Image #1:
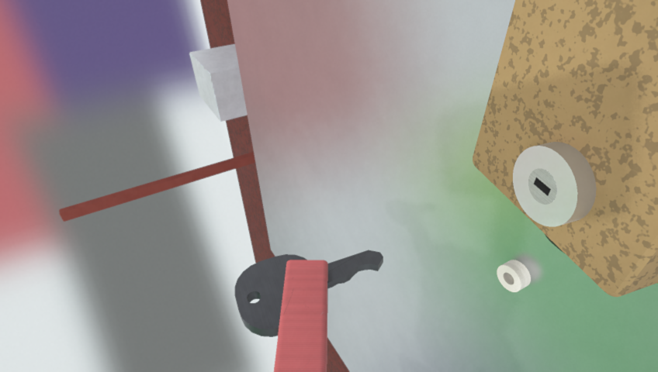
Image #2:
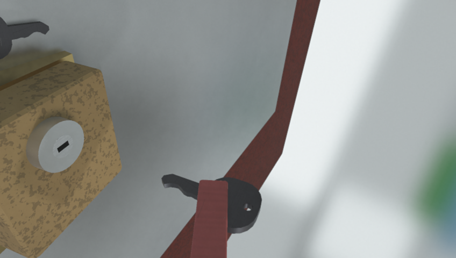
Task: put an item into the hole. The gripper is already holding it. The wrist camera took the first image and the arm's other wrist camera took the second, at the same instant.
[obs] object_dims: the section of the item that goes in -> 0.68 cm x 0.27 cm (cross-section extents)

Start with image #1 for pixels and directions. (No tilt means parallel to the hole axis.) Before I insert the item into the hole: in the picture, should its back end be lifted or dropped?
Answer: Lifted
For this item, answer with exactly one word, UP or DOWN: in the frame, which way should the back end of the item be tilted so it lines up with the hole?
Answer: UP
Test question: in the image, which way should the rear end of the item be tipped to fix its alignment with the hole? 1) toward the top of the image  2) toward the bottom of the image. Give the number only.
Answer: 1
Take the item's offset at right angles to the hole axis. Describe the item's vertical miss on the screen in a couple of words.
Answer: Too far down
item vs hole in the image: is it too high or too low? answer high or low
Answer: low
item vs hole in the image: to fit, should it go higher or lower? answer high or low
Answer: high
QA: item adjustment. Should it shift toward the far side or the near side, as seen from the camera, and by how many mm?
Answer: Near side, 3.1 mm
